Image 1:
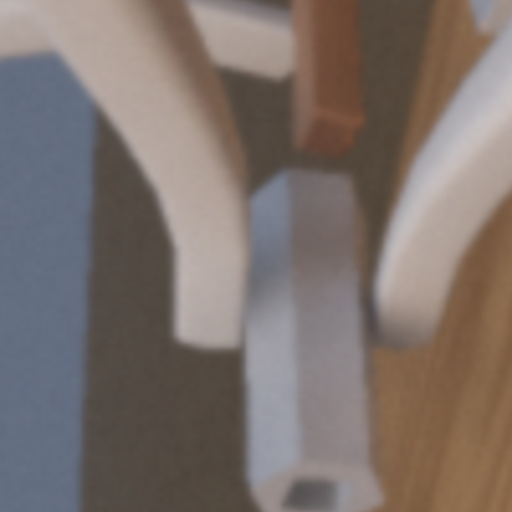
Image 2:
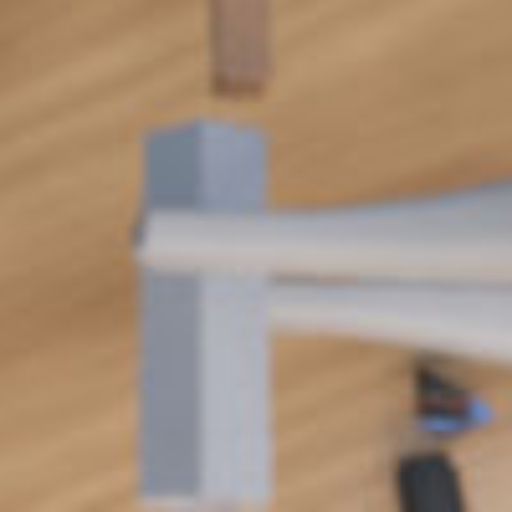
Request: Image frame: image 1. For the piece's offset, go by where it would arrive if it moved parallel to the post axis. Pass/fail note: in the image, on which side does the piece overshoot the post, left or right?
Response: Left
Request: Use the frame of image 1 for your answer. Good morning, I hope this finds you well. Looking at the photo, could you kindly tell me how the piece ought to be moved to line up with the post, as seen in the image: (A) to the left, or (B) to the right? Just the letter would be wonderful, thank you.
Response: B
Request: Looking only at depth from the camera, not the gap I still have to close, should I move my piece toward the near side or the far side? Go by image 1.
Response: Toward the near side.
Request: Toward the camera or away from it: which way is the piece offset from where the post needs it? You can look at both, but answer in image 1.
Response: Away
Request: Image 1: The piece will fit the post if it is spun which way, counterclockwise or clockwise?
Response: clockwise
